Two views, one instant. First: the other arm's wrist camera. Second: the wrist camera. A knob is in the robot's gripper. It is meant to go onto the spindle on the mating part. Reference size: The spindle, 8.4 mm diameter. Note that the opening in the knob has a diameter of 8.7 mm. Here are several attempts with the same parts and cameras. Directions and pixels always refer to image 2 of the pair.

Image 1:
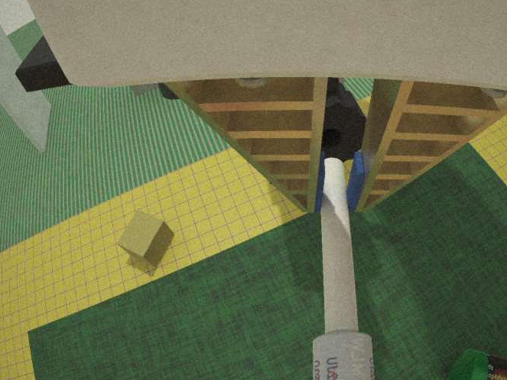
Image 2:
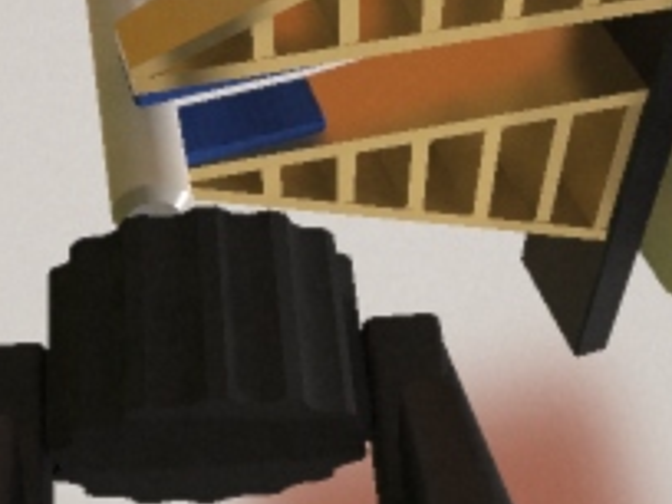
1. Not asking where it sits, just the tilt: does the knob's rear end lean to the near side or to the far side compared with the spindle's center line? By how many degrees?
far side, 10°
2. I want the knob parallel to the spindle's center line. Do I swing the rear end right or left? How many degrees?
right, 5°
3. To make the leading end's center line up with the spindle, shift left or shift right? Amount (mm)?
left, 3.7 mm
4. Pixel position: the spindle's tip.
[154, 221]
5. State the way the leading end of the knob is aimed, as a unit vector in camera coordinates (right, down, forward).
[-0.11, -0.87, 0.48]
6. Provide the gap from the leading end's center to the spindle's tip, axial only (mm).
8.5 mm

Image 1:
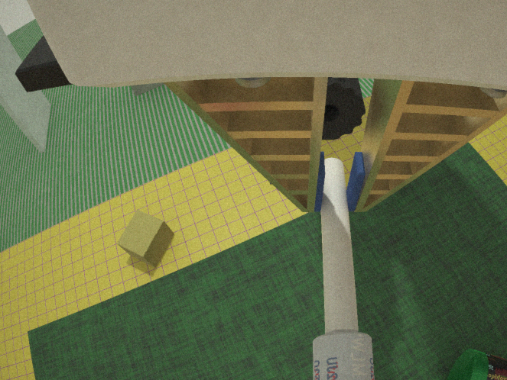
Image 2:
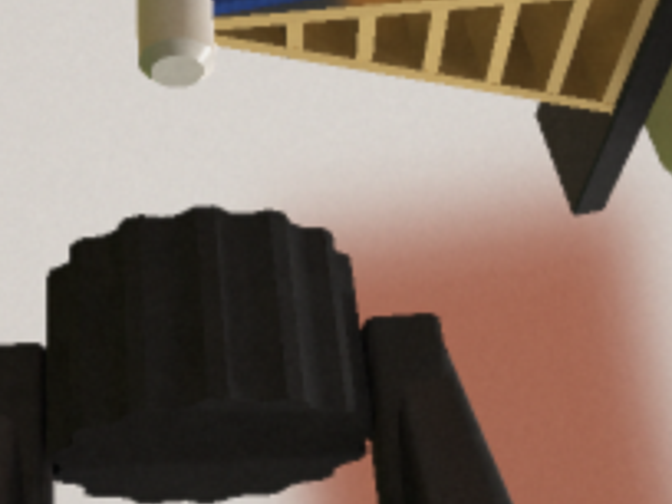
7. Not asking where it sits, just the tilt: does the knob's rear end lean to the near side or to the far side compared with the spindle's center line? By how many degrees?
0°
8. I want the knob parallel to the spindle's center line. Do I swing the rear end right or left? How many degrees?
0°
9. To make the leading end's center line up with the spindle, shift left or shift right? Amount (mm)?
left, 1.2 mm
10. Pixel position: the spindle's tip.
[177, 71]
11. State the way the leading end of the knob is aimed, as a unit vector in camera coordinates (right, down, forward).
[-0.11, -0.87, 0.48]
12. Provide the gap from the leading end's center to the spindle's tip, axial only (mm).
25.9 mm
